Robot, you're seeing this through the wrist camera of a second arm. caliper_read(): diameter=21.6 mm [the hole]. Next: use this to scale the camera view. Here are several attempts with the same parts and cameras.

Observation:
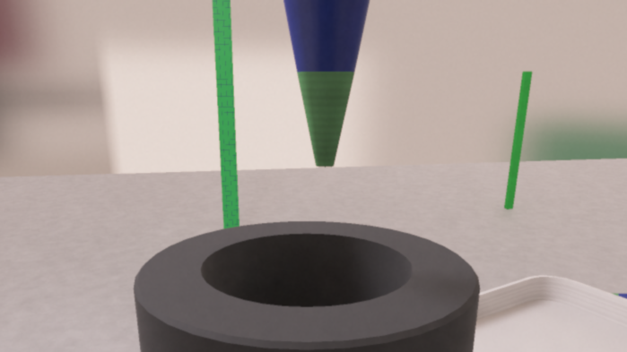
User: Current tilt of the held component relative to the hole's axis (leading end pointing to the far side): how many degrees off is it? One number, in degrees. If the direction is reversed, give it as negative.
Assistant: 0
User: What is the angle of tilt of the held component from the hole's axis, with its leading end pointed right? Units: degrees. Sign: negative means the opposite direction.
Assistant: 0
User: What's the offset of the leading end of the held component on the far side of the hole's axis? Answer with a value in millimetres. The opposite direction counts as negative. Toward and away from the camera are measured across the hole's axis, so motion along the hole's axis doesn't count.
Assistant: -1
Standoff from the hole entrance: 10 mm

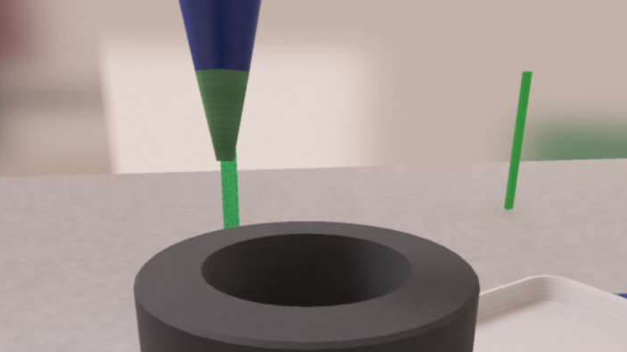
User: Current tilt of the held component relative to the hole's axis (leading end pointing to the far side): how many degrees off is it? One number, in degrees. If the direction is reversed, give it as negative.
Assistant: -6
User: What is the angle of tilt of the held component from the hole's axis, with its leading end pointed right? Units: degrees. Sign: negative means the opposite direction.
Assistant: -1
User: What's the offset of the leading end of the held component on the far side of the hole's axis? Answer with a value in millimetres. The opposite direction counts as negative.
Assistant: +3
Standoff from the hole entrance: 10 mm

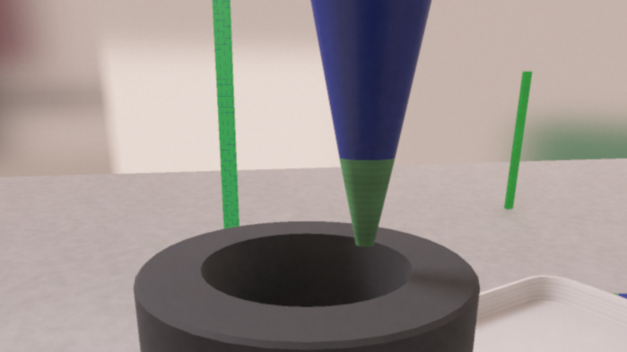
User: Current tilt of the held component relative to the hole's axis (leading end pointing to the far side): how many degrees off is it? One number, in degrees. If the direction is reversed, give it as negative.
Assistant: -2
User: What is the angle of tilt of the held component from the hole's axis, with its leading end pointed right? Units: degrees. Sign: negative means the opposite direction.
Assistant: +1
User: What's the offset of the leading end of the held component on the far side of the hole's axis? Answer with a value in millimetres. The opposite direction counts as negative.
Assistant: -2
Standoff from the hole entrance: 3 mm

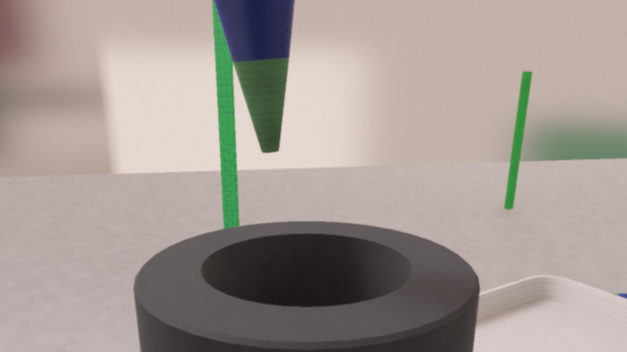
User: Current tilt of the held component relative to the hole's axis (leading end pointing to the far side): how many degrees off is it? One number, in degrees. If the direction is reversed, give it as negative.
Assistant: +2
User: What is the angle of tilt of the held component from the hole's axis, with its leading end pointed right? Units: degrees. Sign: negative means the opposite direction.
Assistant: +4
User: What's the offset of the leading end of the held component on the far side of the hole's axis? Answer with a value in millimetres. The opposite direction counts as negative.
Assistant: +1
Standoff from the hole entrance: 11 mm

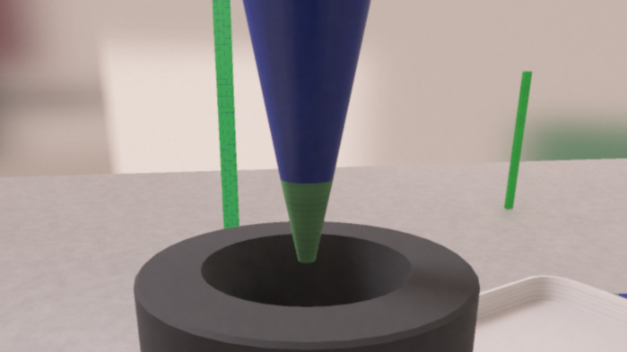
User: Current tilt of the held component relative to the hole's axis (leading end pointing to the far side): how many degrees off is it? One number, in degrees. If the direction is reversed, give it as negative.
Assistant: 0
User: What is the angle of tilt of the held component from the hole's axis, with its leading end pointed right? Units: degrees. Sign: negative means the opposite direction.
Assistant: 0
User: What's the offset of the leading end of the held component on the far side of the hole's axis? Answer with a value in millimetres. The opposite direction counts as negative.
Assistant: 0
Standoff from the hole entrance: 0 mm

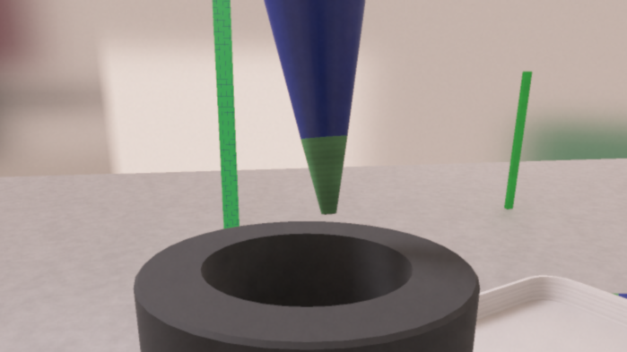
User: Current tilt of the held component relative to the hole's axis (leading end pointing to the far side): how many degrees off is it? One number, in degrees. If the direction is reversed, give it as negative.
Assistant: -7
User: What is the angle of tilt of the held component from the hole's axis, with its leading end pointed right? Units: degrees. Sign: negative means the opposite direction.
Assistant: +4
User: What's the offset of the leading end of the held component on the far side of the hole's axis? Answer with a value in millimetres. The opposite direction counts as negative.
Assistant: +7
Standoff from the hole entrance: 4 mm

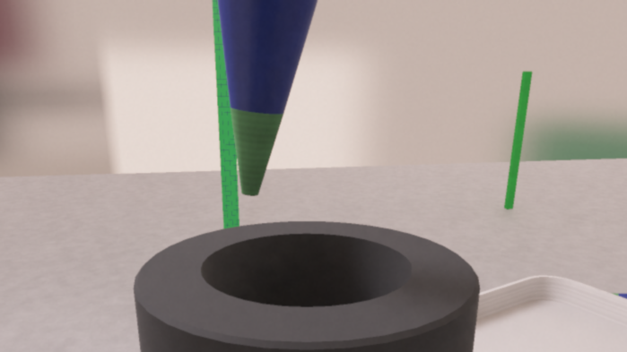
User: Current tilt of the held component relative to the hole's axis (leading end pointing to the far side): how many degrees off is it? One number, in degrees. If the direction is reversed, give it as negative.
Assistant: +3
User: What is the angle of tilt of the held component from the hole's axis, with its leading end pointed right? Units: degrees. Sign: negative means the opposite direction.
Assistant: -7
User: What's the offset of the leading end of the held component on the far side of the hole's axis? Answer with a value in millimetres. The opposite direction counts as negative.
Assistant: +2
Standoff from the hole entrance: 7 mm

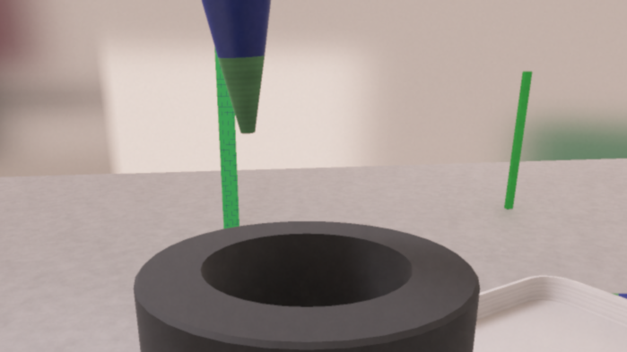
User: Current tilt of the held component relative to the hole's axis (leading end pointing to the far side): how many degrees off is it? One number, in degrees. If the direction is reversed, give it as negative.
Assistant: +6
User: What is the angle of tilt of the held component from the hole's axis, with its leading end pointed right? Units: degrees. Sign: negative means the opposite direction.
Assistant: +3
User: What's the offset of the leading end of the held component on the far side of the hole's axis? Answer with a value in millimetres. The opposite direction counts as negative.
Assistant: +12
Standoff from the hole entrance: 12 mm
